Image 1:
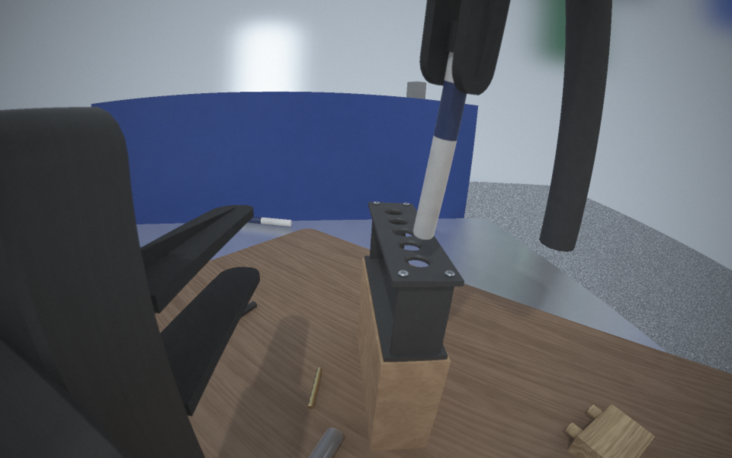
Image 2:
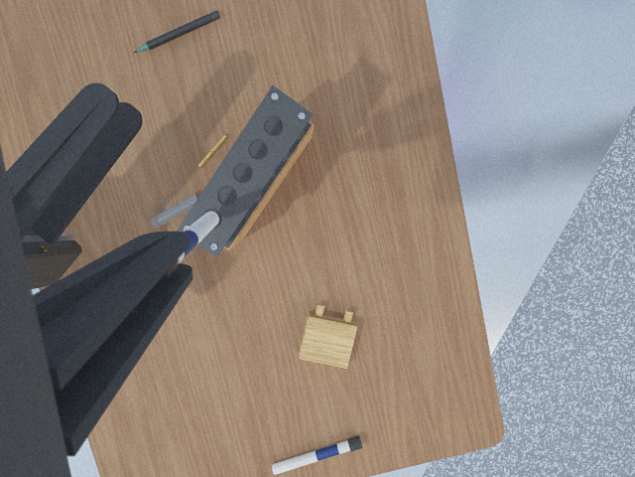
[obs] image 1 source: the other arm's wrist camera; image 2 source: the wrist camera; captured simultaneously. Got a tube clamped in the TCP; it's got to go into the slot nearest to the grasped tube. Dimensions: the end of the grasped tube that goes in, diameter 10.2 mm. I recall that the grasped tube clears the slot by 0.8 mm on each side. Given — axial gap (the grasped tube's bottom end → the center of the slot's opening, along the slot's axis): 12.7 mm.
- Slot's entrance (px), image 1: [417, 260]
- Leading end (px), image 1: [423, 234]
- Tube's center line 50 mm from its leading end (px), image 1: [446, 133]
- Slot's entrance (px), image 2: [212, 218]
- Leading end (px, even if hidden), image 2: [211, 218]
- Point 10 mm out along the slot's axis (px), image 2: [208, 219]
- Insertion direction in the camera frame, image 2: [-0.04, -0.12, 0.99]
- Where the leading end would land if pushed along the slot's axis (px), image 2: [215, 217]
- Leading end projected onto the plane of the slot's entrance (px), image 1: [419, 258]
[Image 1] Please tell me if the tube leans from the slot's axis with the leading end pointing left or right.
Left
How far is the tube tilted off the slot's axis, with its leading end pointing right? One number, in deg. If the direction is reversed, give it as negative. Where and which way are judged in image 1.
-6
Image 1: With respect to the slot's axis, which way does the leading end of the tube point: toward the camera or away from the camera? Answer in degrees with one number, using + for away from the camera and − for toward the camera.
+8
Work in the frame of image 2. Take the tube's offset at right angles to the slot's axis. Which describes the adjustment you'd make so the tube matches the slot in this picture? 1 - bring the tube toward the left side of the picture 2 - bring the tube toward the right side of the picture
1
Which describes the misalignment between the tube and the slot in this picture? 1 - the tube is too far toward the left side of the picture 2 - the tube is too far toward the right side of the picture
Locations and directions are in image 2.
2
